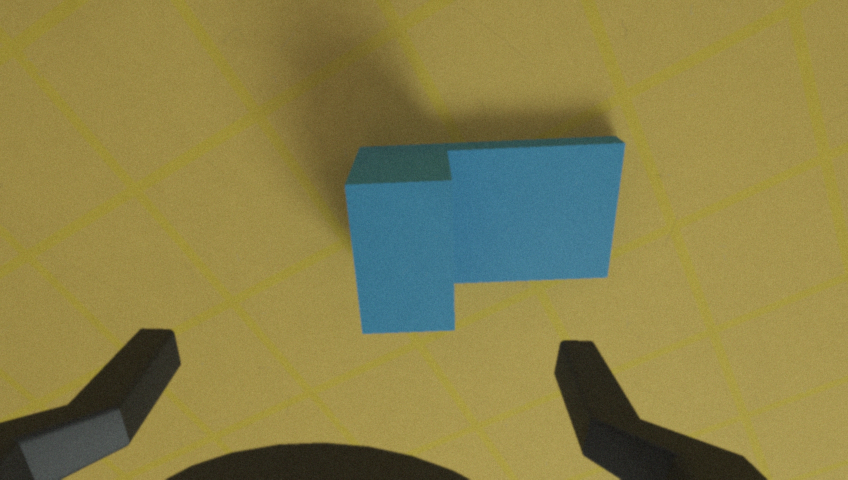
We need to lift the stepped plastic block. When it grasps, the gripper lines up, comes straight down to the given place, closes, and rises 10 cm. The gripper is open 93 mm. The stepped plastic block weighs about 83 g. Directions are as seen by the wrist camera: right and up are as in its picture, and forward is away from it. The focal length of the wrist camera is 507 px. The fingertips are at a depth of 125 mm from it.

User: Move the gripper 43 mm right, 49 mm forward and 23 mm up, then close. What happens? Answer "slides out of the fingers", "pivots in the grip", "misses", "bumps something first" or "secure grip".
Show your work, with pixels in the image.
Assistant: Open fingertips: (374, 251) and (645, 259)
Their height above the table: 22 mm
Way in: a finger hits the stepped plastic block at (366, 291).
Answer: bumps something first

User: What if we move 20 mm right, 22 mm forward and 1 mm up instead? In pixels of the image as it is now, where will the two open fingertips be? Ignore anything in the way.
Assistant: (284, 329) and (604, 338)

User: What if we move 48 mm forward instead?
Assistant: (246, 317) and (519, 325)

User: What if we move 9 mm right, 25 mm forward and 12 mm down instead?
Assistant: (248, 372) and (564, 380)
